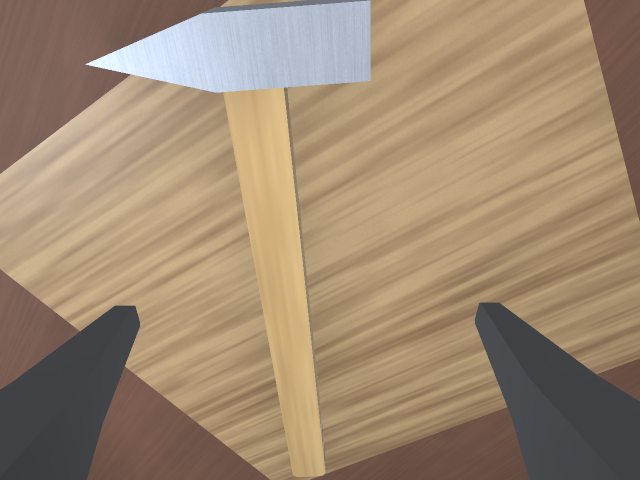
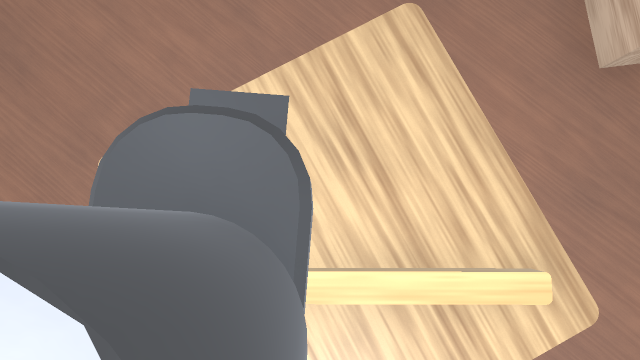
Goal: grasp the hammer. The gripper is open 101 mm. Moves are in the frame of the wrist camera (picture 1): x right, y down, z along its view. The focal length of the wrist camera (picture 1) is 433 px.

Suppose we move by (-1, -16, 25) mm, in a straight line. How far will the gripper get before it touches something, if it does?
All the way

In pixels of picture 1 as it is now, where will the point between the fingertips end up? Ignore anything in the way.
(308, 257)
